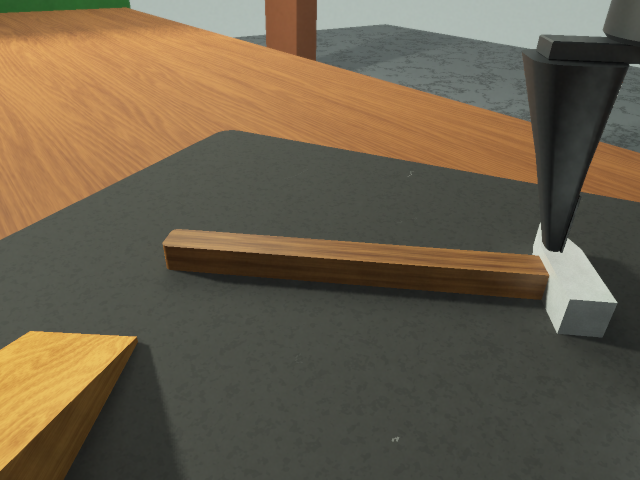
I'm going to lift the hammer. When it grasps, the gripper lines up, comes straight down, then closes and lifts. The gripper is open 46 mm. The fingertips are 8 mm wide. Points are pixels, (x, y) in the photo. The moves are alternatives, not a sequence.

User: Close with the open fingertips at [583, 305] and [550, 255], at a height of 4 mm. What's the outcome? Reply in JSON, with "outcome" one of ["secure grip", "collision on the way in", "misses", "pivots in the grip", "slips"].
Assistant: {"outcome": "collision on the way in"}

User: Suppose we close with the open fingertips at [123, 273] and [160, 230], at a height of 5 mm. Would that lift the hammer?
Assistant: No.

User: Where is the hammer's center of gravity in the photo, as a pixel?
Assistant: [531, 275]
